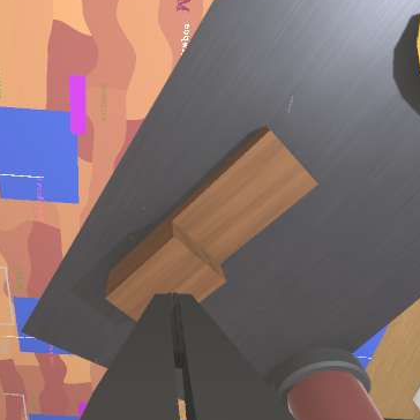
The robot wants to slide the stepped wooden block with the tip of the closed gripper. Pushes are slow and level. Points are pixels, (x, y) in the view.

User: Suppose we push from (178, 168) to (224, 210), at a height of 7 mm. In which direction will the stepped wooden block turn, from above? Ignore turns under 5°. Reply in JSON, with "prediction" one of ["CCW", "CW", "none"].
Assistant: {"prediction": "CW"}
